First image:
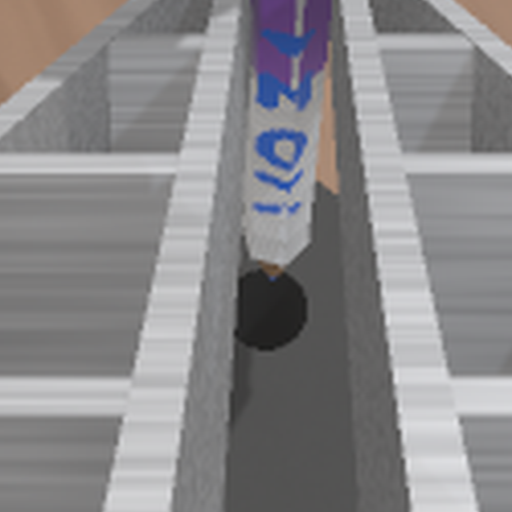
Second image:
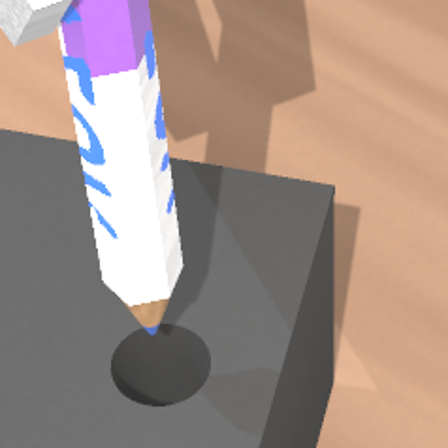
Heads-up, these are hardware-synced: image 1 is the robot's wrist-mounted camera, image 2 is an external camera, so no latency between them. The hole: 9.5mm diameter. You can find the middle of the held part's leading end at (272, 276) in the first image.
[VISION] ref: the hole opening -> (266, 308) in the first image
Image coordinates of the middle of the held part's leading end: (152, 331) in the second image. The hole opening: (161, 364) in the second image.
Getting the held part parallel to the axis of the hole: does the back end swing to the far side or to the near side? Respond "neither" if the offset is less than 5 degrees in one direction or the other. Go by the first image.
neither
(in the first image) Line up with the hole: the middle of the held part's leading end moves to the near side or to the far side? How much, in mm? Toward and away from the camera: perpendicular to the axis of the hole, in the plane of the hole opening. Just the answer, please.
Near side, 0.5 mm
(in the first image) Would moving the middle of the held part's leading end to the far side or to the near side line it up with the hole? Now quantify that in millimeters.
Near side, 0.5 mm
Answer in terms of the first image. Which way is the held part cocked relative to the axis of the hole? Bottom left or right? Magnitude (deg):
Left, 2.4 degrees
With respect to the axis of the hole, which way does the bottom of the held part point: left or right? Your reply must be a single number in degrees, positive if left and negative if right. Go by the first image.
2.4
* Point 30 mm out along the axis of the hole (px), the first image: (262, 169)
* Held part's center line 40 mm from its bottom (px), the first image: (286, 59)
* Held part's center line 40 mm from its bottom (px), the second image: (108, 47)
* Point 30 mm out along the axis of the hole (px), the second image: (141, 160)
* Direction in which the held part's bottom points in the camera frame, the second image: [-0.03, 0.65, 0.76]
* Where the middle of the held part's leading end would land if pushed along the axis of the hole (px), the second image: (156, 371)
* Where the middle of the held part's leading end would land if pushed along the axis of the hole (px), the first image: (273, 303)
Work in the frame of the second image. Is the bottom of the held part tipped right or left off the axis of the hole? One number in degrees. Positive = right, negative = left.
1.9
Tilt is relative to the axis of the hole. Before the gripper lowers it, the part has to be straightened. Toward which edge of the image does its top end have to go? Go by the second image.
Right
